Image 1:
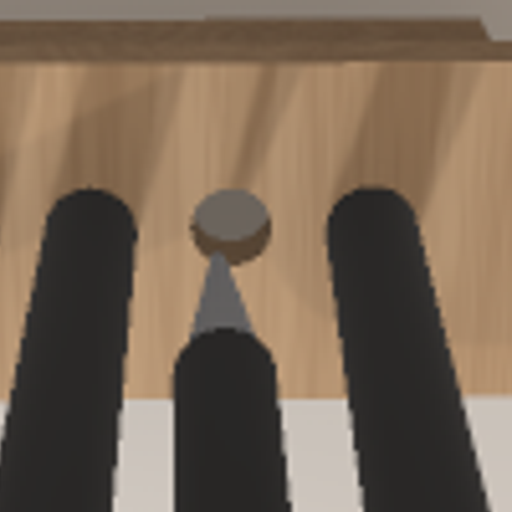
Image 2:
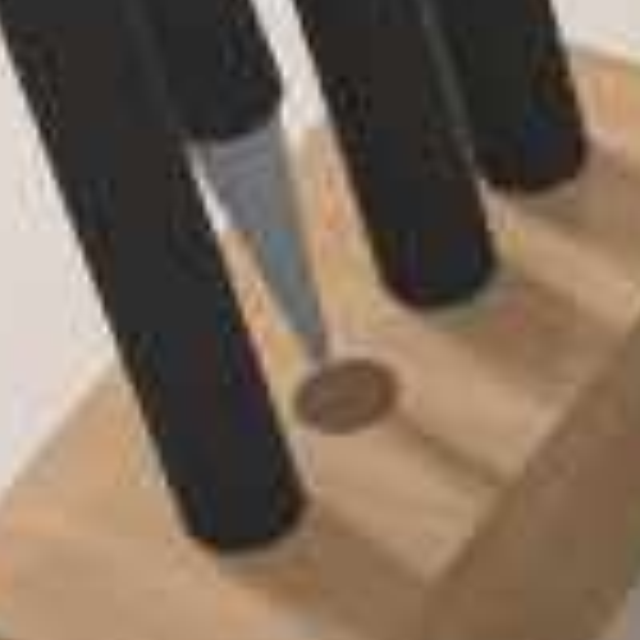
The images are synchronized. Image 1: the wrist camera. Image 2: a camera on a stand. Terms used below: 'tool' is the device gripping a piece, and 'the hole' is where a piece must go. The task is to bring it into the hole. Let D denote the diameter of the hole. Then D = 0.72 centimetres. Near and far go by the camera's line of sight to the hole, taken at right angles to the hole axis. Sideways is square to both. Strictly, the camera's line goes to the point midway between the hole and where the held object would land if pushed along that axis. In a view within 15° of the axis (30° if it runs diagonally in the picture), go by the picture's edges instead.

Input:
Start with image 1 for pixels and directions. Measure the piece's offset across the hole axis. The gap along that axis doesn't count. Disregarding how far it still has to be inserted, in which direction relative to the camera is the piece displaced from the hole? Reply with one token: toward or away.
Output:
away

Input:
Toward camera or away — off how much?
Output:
2.3 mm away from the camera.

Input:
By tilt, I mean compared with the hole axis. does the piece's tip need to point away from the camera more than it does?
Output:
yes

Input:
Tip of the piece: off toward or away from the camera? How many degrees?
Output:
Toward, 2°

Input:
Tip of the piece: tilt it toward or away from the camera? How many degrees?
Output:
Away, 2°

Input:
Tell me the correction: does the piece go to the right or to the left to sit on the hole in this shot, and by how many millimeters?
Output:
To the right, 1.2 millimeters

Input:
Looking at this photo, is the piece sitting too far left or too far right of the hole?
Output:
It's sitting too far left.

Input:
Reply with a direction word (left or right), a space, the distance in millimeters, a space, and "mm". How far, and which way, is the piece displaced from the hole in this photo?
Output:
left 1.2 mm
